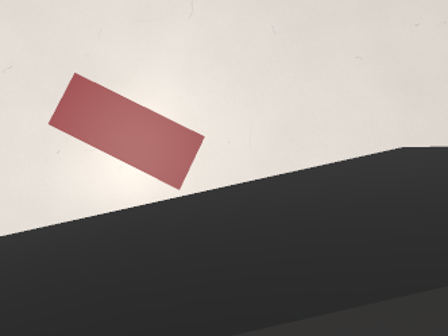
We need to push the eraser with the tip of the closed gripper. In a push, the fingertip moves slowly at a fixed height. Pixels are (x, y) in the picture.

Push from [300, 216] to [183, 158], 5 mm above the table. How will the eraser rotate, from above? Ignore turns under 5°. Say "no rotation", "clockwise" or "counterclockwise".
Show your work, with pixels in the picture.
In the picture, it goes mostly left.
The center of mass is at [126, 131].
The push's line passes through the center of mass.
Pushing left, through the center of mass, slides it with almost no turn.
Answer: no rotation
